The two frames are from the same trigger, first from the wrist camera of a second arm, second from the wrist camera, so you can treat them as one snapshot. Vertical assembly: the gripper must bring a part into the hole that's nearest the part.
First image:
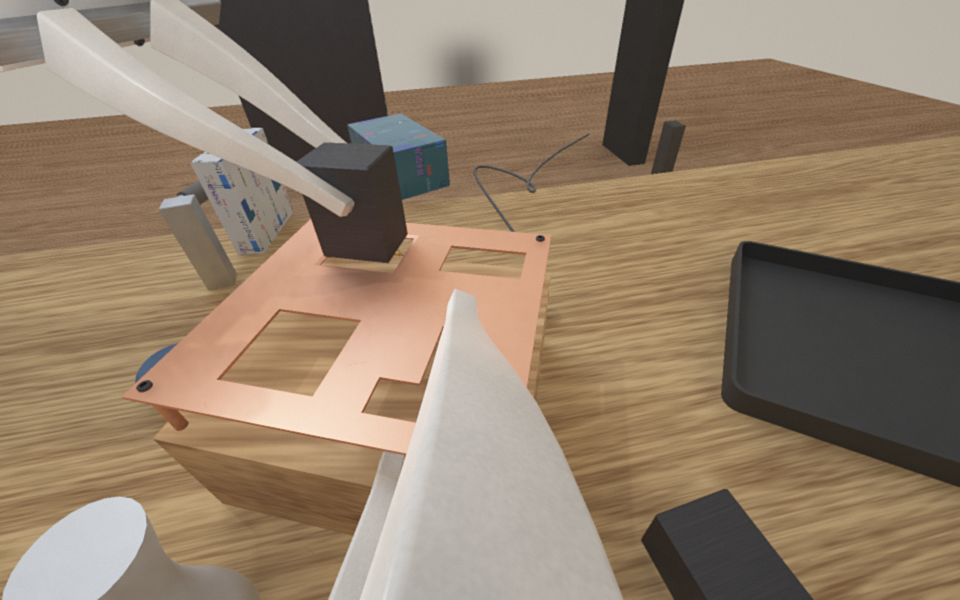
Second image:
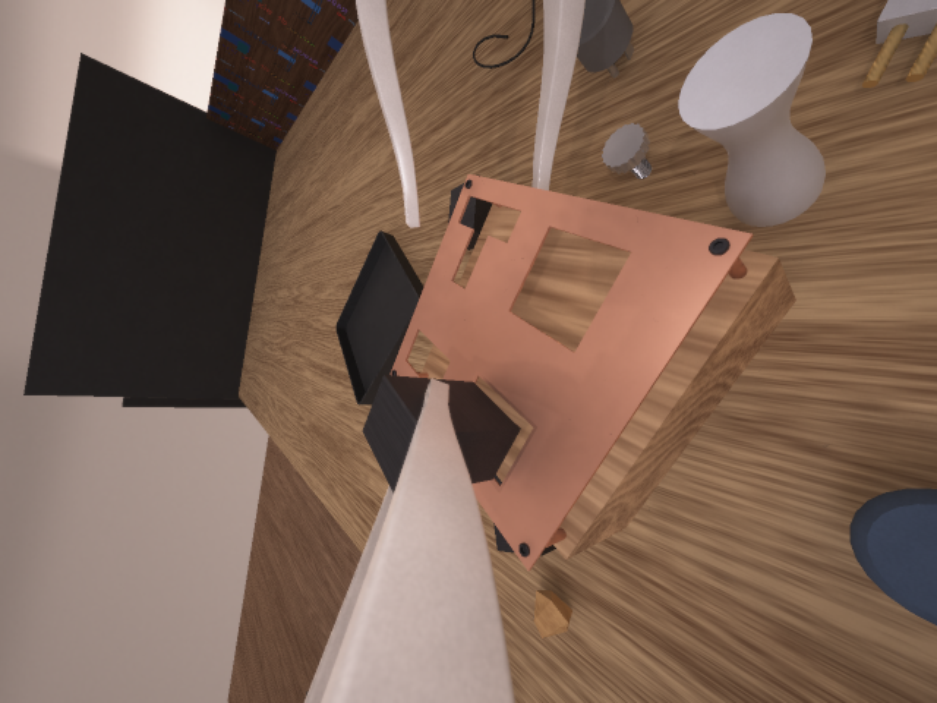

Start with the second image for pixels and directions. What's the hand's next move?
It's lined up and straight, so slide it straight in.

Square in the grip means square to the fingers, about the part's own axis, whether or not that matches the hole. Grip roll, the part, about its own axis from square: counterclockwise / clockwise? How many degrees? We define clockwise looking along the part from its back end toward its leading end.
0.0 degrees
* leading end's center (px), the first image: [367, 246]
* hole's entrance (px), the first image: [368, 249]
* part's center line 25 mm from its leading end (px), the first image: [356, 204]
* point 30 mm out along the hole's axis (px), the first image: [355, 199]
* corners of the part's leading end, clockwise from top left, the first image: [349, 230], [406, 235], [388, 263], [326, 256]
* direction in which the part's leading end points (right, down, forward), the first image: [0.03, 0.76, 0.65]
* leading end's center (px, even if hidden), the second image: [483, 428]
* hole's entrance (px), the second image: [487, 427]
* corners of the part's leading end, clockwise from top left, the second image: [474, 384], [520, 429], [493, 476], [453, 427]
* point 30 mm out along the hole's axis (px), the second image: [437, 430]
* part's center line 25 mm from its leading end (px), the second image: [441, 430]
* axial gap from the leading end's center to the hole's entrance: 2.5 mm
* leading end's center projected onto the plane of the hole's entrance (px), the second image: [487, 427]
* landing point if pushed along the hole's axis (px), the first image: [368, 249]
